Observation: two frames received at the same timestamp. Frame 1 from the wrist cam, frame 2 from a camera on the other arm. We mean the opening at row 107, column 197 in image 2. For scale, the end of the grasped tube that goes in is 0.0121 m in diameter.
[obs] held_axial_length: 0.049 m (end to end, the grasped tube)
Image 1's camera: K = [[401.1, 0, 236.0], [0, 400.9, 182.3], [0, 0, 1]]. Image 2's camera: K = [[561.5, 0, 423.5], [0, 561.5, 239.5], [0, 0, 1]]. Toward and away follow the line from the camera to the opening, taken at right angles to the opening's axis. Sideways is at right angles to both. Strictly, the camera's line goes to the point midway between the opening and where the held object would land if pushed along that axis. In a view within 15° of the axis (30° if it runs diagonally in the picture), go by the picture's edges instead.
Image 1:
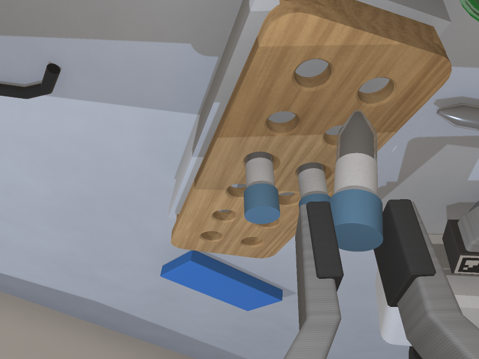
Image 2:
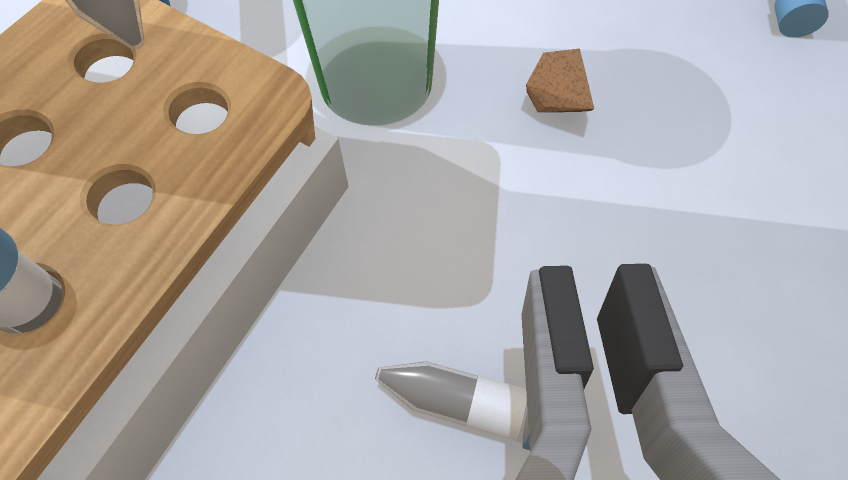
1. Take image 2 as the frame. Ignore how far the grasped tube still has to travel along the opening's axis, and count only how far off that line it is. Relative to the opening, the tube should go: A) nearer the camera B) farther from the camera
A

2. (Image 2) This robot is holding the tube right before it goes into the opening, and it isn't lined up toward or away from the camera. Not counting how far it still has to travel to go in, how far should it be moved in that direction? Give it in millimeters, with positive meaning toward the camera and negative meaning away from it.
+8.7 mm

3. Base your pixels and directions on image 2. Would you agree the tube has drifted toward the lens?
No

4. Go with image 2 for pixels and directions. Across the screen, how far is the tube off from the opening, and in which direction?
6.0 mm to the left

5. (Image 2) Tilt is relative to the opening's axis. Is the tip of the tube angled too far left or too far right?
Too far right

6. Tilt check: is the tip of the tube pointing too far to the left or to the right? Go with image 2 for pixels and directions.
right

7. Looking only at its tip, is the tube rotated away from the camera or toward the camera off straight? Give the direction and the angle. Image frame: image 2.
Toward the camera, 10°

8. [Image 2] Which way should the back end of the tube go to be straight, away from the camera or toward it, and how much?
Toward the camera, 10 degrees.

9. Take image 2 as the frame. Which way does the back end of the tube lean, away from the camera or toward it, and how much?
Away from the camera, 10 degrees.
